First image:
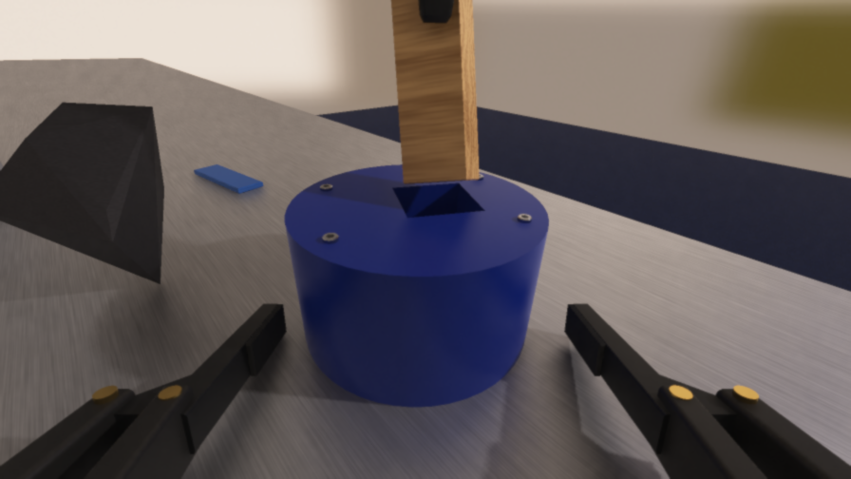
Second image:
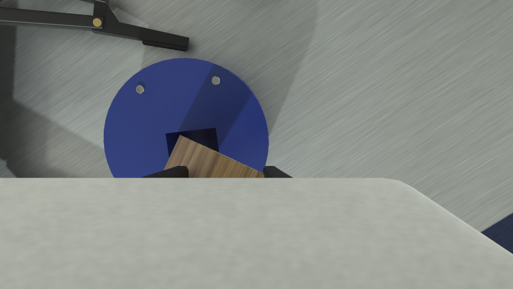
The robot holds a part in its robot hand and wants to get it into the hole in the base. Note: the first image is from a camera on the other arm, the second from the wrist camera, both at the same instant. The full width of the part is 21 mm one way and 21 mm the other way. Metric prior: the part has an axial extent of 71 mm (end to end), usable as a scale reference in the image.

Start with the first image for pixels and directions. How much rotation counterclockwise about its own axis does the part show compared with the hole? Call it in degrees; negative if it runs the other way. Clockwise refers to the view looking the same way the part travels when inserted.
-33

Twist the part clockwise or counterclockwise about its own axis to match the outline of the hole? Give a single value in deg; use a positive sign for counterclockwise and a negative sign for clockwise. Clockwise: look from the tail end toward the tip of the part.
+33

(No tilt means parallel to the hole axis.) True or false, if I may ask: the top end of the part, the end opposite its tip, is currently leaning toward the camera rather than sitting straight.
False

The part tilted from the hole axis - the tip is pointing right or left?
right

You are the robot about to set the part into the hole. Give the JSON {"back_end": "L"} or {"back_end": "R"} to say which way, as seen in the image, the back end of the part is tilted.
{"back_end": "L"}

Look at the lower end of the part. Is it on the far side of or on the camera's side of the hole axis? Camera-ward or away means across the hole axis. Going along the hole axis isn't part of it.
camera's side

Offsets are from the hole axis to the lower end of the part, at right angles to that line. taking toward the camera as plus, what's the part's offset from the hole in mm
+1.0 mm

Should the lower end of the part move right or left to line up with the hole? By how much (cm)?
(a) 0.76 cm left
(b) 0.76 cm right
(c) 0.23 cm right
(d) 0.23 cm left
d

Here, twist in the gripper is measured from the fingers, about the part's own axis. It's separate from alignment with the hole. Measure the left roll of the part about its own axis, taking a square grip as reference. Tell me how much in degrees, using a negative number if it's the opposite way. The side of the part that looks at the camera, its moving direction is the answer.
+26
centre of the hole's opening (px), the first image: (435, 198)
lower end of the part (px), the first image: (443, 181)
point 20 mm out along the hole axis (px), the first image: (438, 142)
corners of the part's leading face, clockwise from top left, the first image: (405, 184), (465, 180), (478, 179), (425, 183)
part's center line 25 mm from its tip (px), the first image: (439, 106)
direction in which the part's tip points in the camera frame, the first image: [0.06, 0.99, 0.15]
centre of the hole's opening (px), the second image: (194, 155)
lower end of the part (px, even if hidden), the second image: (189, 161)
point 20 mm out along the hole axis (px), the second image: (188, 163)
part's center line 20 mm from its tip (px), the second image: (199, 168)
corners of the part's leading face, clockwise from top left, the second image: (180, 135), (214, 151), (198, 186), (163, 172)
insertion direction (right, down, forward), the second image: [0.00, -0.17, 0.99]
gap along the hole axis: 0.67 cm
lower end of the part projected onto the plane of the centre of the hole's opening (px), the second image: (191, 159)
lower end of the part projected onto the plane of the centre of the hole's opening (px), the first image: (442, 199)

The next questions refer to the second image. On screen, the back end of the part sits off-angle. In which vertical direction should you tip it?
Down
